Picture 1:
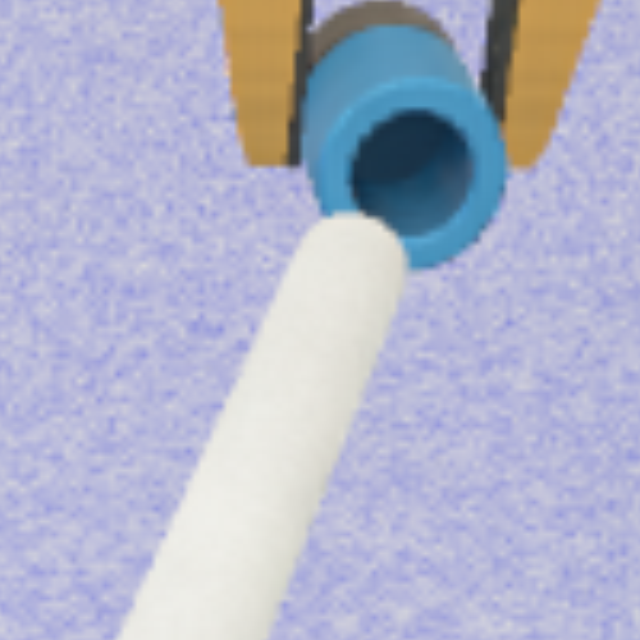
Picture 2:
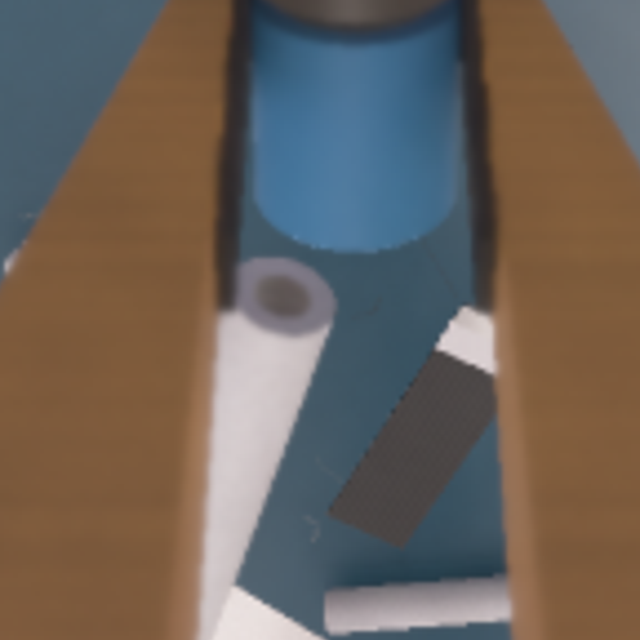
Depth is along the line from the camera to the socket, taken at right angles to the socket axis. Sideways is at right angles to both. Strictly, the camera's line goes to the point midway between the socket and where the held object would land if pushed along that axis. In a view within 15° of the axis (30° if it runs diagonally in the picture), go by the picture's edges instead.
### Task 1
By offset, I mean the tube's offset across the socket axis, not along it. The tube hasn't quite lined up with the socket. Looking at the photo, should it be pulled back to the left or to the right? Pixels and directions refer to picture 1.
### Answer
It should be pulled back to the right.
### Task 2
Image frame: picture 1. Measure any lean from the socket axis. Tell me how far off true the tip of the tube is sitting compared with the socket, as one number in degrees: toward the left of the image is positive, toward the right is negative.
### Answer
-17°
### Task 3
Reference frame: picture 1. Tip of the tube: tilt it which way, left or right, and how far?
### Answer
17° to the left
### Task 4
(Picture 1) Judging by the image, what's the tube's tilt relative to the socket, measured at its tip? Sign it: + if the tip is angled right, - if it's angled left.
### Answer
17°
